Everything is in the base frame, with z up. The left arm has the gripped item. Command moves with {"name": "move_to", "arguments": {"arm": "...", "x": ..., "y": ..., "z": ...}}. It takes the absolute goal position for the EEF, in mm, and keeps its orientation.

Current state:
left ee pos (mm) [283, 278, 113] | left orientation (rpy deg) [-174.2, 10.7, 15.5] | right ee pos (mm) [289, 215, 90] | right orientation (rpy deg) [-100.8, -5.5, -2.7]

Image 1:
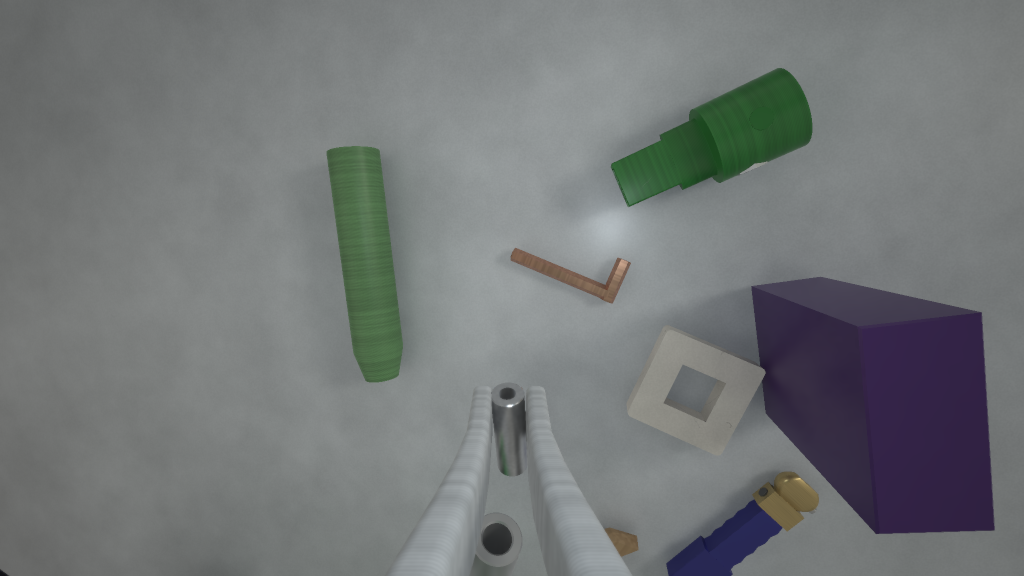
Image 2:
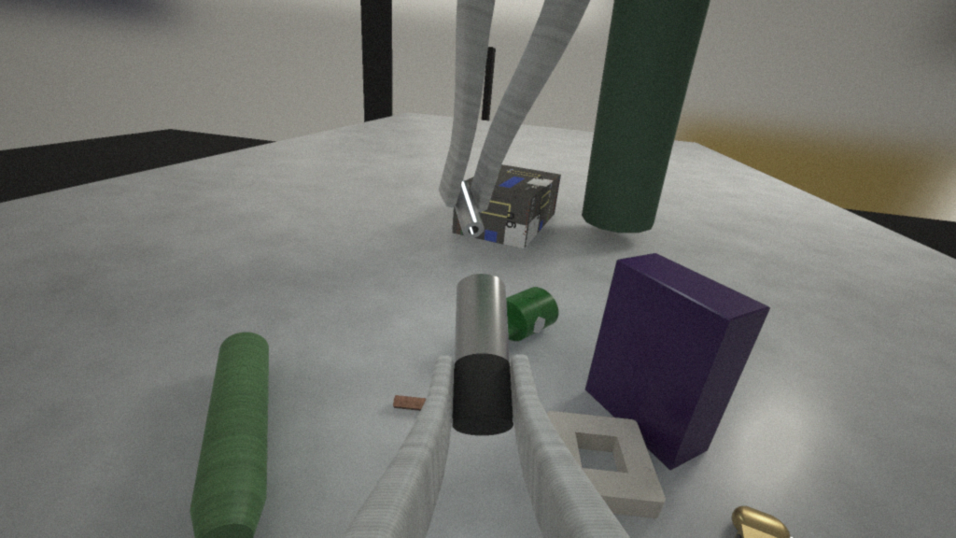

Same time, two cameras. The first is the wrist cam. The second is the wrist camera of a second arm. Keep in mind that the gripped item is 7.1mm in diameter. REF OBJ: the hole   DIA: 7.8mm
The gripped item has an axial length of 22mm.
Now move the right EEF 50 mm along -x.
{"name": "move_to", "arguments": {"arm": "right", "x": 239, "y": 215, "z": 90}}
